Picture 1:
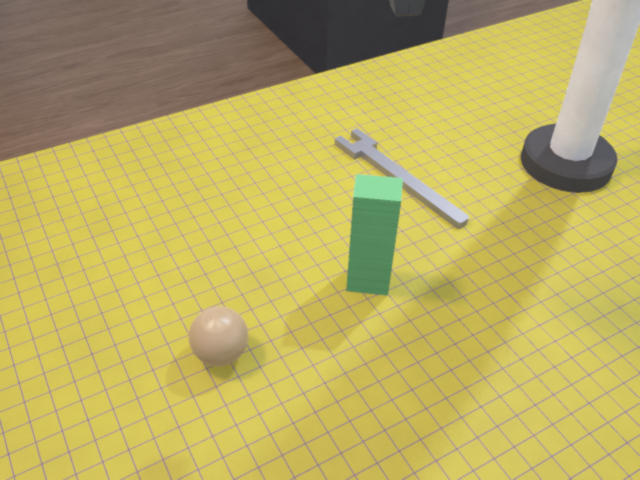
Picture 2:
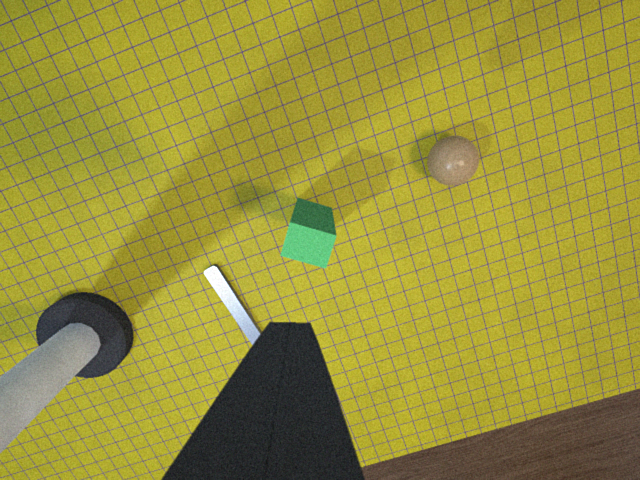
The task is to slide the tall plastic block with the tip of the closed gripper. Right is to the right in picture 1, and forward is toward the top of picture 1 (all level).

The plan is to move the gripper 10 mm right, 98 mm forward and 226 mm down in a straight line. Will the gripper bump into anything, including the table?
No.
